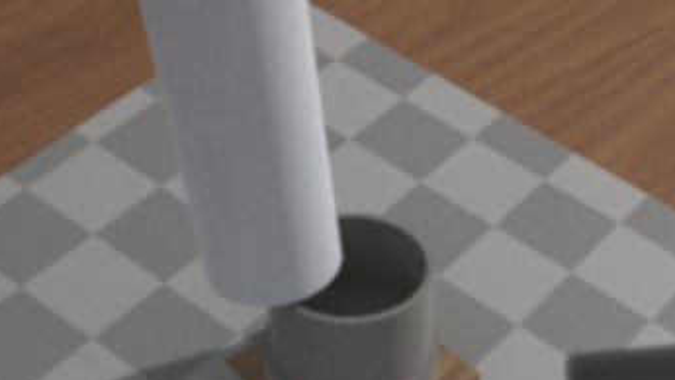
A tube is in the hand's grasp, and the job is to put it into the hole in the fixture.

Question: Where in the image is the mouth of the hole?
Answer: (349, 264)

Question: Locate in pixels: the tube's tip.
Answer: (273, 262)

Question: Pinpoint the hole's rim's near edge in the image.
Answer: (353, 317)

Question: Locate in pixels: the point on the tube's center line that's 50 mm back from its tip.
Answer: (229, 31)

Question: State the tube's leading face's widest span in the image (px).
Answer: 137 px

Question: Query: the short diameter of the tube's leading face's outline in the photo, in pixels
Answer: 84 px

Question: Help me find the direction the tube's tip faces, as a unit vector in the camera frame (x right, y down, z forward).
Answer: [0.09, 0.66, 0.75]

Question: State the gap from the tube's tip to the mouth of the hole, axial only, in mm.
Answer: 4 mm

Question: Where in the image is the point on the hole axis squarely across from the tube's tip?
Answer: (349, 249)

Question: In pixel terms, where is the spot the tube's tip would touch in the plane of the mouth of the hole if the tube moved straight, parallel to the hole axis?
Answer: (274, 277)

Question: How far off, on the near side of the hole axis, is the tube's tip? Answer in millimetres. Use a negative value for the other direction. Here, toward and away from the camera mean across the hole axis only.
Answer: 3

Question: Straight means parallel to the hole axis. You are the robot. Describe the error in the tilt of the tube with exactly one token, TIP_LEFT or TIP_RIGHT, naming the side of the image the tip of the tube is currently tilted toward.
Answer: TIP_RIGHT

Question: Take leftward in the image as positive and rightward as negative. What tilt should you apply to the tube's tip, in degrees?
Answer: 5°

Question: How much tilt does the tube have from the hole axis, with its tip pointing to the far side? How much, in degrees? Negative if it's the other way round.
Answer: -2
